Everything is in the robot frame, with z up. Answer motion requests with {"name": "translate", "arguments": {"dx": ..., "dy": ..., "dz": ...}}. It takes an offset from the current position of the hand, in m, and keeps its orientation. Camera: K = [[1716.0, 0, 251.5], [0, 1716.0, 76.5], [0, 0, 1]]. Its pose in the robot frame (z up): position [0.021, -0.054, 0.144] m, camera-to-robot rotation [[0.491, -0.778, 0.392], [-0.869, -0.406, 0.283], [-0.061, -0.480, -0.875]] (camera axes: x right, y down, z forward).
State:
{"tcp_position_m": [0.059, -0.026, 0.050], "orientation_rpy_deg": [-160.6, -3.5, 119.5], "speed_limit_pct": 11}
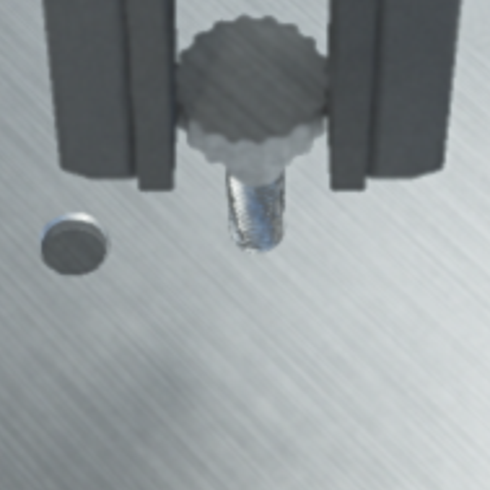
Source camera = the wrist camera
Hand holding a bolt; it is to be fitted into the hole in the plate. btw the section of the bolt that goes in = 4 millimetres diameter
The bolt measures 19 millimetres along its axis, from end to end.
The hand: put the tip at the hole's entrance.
{"name": "translate", "arguments": {"dx": -0.004, "dy": 0.015, "dz": -0.010}}
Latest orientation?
[-160.6, -3.5, 119.5]
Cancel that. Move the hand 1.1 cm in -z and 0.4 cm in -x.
{"name": "translate", "arguments": {"dx": -0.004, "dy": 0.000, "dz": -0.011}}
